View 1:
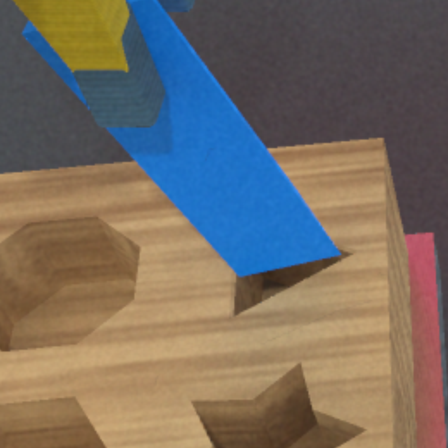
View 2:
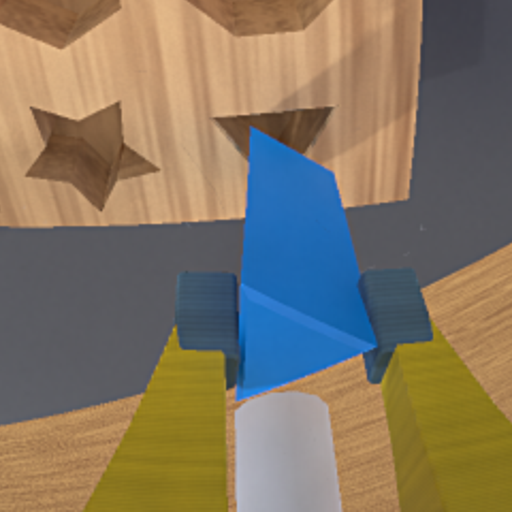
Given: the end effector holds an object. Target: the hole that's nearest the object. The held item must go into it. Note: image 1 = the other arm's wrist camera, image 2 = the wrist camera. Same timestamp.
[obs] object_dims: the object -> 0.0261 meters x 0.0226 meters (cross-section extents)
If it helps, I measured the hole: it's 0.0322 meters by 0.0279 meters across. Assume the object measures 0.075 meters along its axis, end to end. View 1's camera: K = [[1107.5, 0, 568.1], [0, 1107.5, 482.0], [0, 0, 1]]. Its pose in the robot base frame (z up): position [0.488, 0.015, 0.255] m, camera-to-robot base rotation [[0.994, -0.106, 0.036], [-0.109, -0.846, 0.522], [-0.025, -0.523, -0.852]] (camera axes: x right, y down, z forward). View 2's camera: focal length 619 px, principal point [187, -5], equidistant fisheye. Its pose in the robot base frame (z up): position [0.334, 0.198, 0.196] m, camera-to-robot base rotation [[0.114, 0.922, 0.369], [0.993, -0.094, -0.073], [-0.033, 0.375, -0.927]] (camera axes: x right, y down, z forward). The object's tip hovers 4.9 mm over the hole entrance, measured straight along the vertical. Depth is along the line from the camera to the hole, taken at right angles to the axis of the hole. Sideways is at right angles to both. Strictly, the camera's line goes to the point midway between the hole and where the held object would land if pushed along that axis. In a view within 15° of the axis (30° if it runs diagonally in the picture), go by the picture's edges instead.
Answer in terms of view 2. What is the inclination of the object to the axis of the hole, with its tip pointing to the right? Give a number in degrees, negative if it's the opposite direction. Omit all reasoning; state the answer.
2
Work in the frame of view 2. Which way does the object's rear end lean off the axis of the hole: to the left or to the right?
Left
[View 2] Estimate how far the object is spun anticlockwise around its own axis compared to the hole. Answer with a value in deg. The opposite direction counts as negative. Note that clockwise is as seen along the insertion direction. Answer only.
-35
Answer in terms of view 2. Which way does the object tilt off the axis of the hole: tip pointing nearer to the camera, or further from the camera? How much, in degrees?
Further, 15°
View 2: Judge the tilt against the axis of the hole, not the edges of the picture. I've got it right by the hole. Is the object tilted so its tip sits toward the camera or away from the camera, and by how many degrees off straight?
Tip away from the camera, 15°
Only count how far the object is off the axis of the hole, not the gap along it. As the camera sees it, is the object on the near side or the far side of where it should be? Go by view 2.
the far side
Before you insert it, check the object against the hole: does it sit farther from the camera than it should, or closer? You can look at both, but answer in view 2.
Farther
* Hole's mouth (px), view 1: [275, 259]
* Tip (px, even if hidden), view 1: [295, 243]
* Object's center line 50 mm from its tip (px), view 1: [171, 86]
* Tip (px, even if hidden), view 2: [277, 170]
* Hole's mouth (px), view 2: [276, 142]
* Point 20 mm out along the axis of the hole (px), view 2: [283, 189]
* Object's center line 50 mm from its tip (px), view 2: [282, 270]
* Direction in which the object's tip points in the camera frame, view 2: [0.12, -0.13, 0.98]
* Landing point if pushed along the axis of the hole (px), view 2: [276, 159]
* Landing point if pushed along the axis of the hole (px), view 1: [299, 257]
